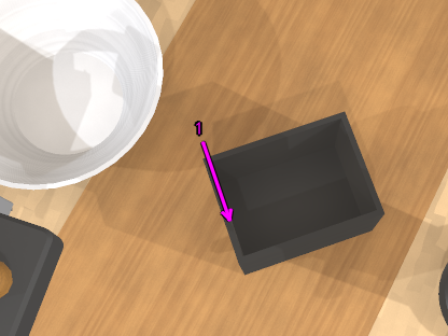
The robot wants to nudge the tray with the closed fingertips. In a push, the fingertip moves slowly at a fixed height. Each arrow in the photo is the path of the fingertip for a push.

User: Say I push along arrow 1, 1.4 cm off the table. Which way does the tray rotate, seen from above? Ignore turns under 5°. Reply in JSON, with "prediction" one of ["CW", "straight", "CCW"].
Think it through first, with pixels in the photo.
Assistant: The push goes from [203, 142] to [229, 219].
In the photo, it goes mostly down.
The center of mass is at [292, 198].
The push's line passes left of the center of mass.
Pushing down, left of the center of mass, turns it counterclockwise.
Answer: {"prediction": "CCW"}
